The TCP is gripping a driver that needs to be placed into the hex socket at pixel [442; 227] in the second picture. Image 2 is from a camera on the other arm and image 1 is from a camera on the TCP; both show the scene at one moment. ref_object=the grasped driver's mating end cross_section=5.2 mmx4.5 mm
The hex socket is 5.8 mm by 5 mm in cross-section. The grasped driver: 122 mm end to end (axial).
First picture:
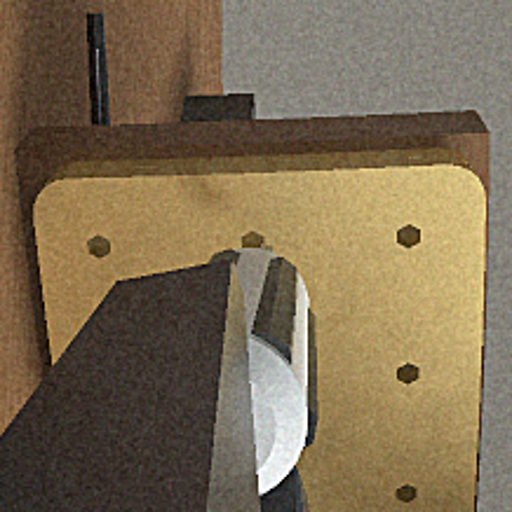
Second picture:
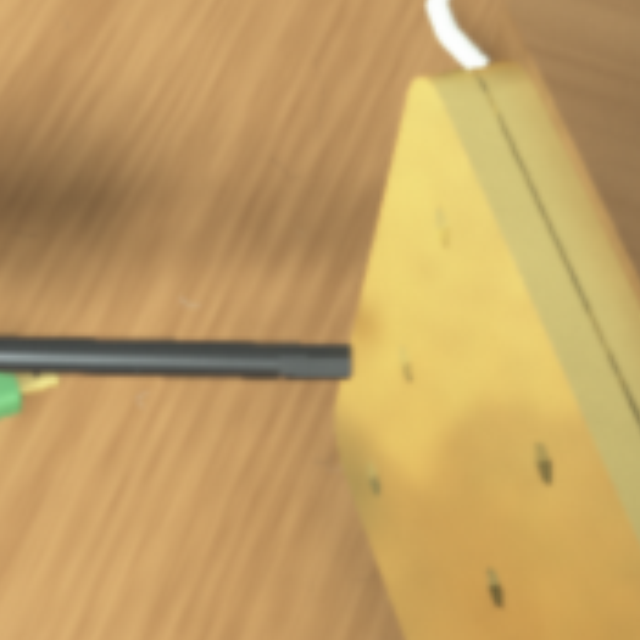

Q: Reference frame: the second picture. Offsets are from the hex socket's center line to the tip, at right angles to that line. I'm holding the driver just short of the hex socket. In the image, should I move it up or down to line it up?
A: up
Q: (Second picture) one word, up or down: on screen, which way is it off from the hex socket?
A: down
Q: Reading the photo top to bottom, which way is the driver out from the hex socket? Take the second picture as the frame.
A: Toward the bottom
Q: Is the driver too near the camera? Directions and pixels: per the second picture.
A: No
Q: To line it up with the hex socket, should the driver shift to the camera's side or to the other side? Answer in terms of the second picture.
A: the camera's side
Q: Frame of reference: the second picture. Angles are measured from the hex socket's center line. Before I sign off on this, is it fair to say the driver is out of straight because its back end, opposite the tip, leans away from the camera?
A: Yes
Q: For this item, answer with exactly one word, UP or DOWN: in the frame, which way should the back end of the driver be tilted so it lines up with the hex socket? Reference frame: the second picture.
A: DOWN
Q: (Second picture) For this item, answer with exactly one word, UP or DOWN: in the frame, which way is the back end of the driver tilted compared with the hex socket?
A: UP
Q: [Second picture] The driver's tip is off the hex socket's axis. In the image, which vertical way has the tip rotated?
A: Down
